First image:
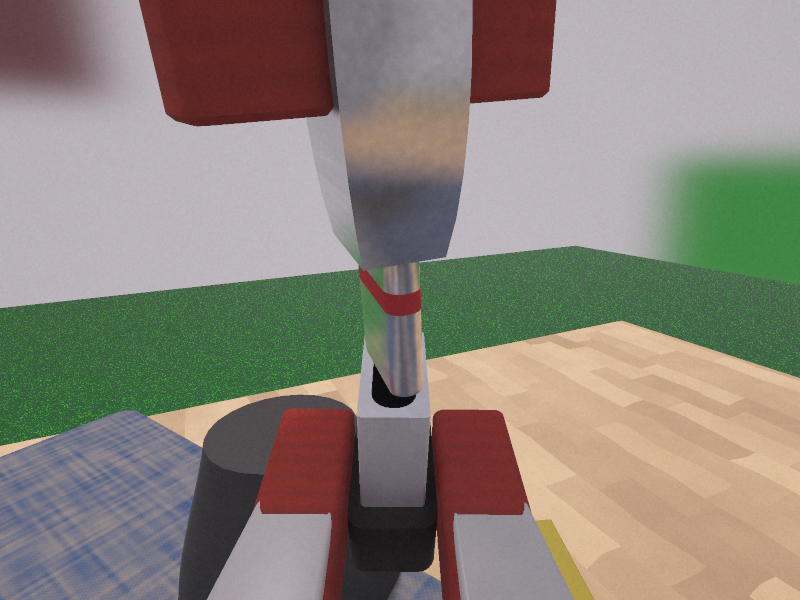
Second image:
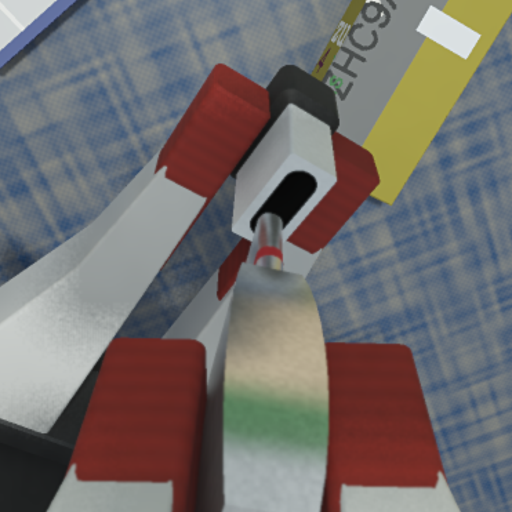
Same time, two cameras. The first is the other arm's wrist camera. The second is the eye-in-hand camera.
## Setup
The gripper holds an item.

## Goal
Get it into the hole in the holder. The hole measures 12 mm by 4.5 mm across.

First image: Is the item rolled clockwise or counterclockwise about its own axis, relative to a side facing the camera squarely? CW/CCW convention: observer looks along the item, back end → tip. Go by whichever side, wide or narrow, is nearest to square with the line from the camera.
Counterclockwise
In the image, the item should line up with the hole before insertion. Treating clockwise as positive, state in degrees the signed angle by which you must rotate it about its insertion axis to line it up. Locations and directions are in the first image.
+19.1°
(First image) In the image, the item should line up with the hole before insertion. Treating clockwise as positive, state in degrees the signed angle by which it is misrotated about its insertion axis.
-19.1°
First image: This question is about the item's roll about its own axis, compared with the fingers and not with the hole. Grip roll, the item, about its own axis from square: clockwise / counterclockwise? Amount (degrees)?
12.7 degrees clockwise
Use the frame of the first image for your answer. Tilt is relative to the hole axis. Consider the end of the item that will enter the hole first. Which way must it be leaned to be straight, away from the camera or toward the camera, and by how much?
Away from the camera, 5.8°
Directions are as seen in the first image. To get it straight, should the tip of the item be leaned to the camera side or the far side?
Lean it 5.8° to the far side.
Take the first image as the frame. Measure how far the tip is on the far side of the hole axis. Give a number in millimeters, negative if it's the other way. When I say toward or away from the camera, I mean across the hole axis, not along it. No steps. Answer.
-4.5
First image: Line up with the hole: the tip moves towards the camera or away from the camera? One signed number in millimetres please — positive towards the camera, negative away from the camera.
-4.5
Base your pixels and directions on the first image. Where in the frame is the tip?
[392, 367]
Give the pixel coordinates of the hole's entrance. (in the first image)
[394, 369]
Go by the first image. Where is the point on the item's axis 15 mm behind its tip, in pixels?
[383, 213]
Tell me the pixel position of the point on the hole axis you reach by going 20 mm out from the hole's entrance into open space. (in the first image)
[395, 187]
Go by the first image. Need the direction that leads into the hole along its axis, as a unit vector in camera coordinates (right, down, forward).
[-0.02, 0.86, 0.51]
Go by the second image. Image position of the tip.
[262, 246]
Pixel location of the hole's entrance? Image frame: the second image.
[282, 205]
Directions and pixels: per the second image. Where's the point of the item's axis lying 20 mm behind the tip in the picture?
[259, 353]
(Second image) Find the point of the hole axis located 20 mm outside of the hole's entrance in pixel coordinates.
[284, 317]
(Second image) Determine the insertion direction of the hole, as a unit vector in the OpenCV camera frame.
[0.01, -0.58, 0.82]
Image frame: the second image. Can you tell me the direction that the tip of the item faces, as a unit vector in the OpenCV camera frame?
[0.00, -0.48, 0.88]
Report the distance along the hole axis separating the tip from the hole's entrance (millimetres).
3.9
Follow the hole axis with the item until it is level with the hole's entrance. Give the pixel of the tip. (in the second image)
[263, 227]
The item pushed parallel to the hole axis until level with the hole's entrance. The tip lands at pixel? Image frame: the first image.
[392, 397]
